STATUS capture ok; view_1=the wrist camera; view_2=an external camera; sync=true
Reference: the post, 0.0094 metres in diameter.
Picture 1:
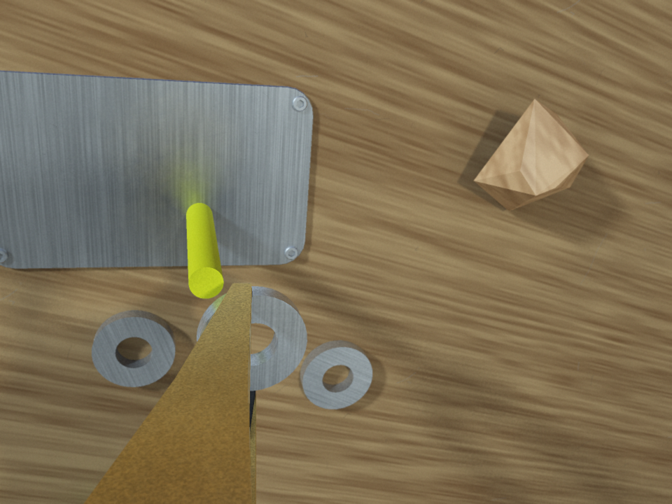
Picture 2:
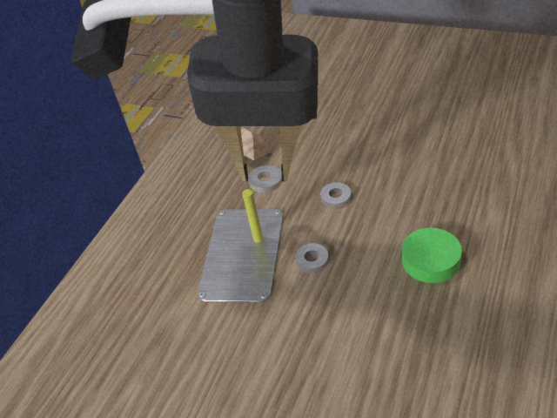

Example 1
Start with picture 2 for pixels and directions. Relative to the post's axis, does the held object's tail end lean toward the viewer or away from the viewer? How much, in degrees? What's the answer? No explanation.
Away, 2 deg
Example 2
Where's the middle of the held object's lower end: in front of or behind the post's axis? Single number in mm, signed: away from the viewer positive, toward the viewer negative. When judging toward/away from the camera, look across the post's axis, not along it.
+7.5
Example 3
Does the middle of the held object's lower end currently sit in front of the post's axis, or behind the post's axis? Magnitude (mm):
Behind, 7.5 mm
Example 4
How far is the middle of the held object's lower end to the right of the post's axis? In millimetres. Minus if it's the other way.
+18.3
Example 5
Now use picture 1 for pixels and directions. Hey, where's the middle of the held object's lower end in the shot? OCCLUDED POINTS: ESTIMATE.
[250, 333]
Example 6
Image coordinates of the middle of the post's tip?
[206, 283]
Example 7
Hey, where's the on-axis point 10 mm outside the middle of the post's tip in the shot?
[207, 298]
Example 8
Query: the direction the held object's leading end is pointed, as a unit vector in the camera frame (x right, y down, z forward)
[-0.26, -0.37, 0.89]
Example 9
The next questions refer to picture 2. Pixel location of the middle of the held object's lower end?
[265, 181]
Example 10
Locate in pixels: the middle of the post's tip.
[247, 192]
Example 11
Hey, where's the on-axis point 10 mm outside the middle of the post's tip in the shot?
[245, 184]
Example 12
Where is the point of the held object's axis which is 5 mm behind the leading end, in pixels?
[265, 177]
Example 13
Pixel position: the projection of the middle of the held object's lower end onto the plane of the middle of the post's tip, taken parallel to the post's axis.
[266, 182]
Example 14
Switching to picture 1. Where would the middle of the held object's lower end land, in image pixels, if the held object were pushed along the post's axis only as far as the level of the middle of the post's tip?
[250, 331]
